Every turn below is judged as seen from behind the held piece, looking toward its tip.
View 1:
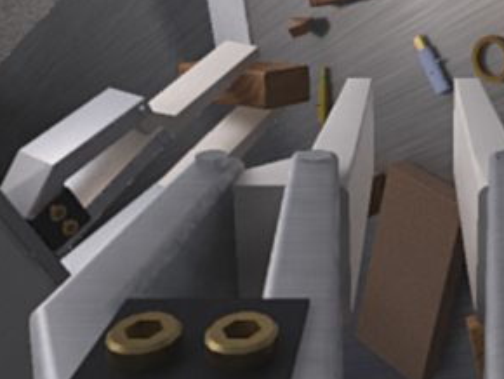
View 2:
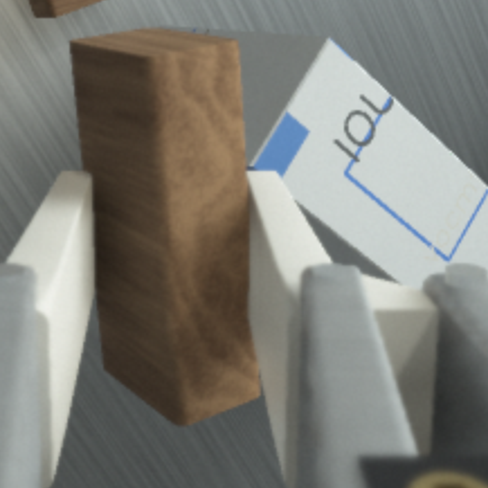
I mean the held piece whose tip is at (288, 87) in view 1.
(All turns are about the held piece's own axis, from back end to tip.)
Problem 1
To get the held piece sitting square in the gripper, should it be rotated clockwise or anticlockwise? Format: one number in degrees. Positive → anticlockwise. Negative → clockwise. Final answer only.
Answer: -31
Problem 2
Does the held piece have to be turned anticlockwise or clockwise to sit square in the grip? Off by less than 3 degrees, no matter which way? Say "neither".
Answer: Clockwise
